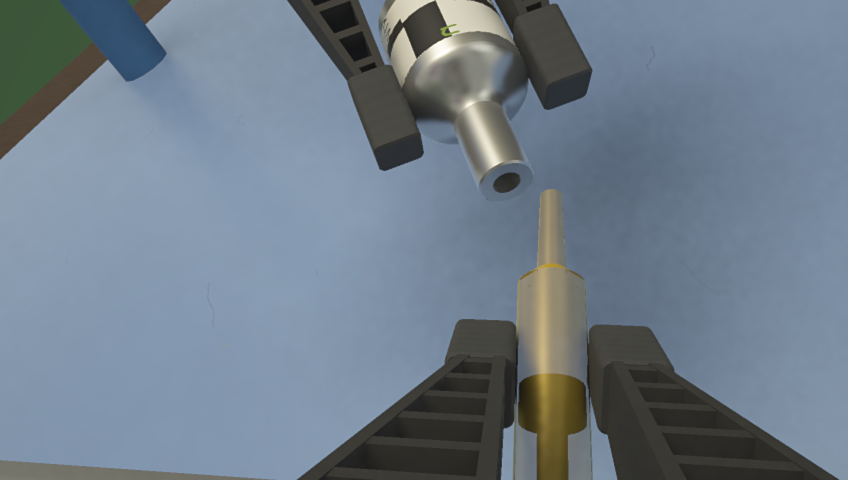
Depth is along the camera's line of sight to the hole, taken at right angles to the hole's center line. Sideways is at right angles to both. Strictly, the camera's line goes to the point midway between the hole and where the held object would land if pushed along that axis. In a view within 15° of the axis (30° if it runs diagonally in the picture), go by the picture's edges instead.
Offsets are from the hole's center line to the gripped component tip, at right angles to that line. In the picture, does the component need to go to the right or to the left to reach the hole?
It needs to go to the left.
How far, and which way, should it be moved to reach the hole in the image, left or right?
7 mm left
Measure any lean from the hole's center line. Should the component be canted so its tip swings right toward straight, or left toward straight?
Left
